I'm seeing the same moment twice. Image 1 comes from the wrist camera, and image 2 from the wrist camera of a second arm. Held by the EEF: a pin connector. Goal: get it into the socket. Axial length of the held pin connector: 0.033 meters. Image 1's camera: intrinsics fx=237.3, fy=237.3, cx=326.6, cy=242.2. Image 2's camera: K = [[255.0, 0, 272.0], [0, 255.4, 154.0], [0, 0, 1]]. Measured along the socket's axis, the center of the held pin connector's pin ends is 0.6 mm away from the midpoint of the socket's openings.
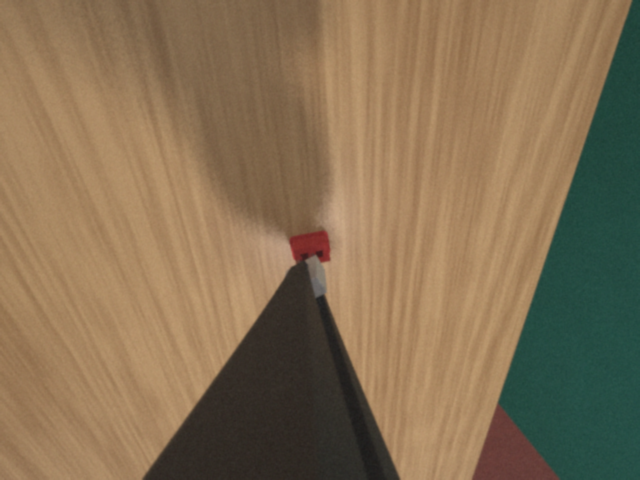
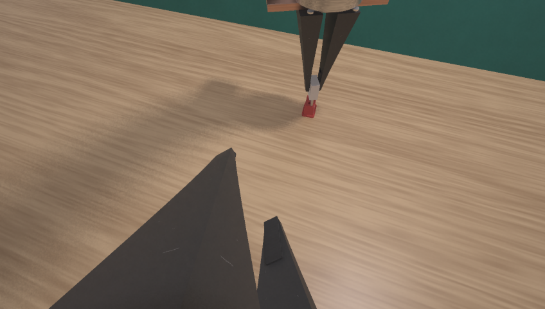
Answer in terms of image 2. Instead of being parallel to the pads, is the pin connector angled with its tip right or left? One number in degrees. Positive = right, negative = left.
0
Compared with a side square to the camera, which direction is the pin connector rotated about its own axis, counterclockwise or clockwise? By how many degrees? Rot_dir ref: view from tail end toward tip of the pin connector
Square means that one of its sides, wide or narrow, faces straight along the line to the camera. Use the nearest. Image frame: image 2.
Unclear from this view: probably between 8° counterclockwise and 49° counterclockwise. A closer look or another angle would help.
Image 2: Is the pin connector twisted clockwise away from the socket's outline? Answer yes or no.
No
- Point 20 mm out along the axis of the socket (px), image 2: [312, 86]
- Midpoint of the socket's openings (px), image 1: [312, 255]
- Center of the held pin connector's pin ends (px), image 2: [310, 102]
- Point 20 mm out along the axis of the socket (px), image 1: [315, 273]
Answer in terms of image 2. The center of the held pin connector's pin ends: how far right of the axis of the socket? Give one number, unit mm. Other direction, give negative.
0
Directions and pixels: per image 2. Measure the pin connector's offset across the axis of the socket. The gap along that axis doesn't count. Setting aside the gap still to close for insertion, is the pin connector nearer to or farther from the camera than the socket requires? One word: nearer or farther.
nearer
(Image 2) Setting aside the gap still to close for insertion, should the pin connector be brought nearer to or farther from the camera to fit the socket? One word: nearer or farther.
farther
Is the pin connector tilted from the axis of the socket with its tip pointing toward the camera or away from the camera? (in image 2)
Away
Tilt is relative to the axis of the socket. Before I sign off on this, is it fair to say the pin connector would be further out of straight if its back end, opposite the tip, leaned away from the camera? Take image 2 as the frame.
No
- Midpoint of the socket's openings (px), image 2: [310, 100]
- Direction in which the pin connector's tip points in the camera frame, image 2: [0.01, 0.55, 0.84]
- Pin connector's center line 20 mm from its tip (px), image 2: [312, 89]
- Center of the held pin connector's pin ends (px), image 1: [305, 258]
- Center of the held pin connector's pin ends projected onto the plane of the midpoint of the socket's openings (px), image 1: [305, 258]
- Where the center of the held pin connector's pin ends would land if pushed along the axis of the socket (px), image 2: [310, 102]
